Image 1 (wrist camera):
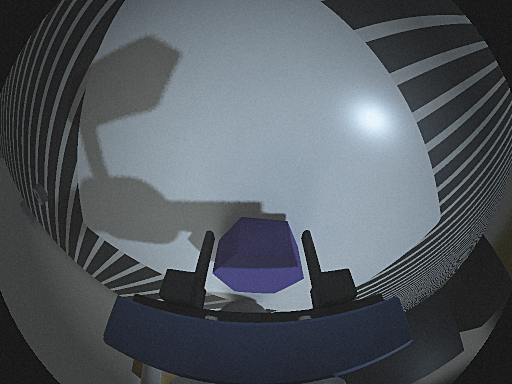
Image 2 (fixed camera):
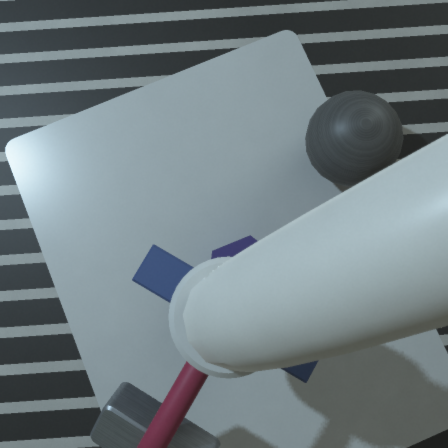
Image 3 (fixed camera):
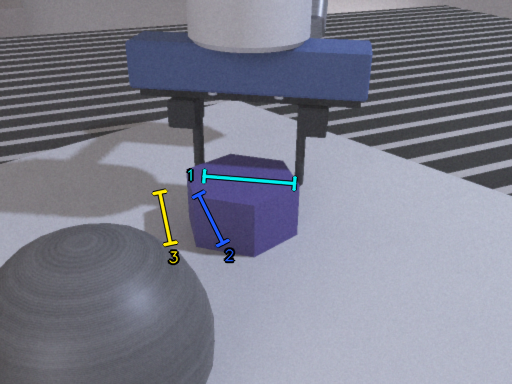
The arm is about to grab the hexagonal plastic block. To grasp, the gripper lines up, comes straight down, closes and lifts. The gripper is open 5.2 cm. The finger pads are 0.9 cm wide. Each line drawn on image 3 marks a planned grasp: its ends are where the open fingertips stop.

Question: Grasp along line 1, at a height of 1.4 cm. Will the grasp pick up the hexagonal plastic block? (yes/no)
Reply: no
